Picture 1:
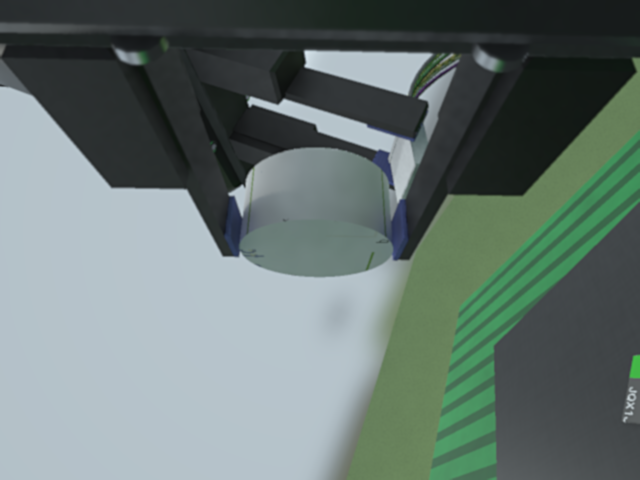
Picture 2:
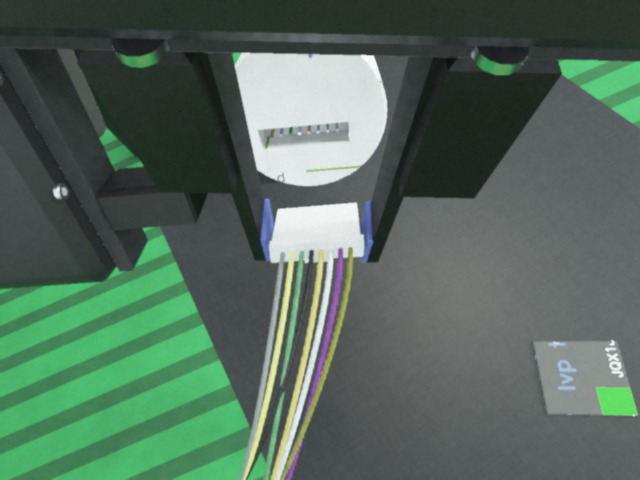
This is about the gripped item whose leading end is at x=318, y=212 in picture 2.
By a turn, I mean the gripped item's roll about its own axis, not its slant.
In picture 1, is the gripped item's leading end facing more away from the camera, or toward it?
toward
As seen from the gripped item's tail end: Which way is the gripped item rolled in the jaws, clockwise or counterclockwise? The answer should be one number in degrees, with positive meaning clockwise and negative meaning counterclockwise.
-7
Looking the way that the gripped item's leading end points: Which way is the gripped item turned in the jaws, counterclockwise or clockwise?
counterclockwise
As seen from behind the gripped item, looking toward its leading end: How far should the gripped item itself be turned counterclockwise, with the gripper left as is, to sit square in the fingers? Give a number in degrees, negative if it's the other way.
-7
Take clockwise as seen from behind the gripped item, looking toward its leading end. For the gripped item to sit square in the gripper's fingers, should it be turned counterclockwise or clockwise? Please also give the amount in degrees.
7° clockwise
